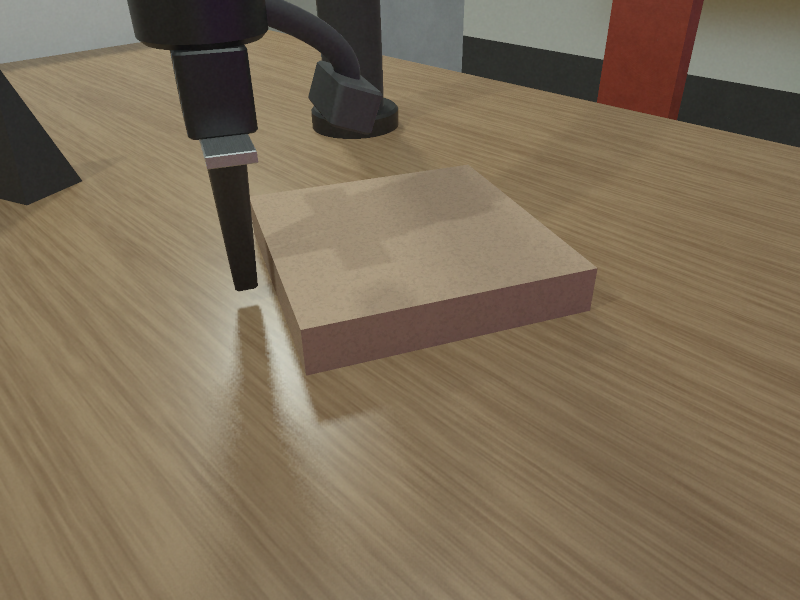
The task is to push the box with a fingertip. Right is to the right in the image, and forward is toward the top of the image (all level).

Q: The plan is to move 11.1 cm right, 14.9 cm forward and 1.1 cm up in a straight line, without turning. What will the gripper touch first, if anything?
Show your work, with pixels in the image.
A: Path of the gripper's tip: [246, 286] to [424, 173]
Height above the table: 0.9 cm to 2.0 cm
After 1.2 cm, a finger hits the box at [270, 246].
Answer: The box
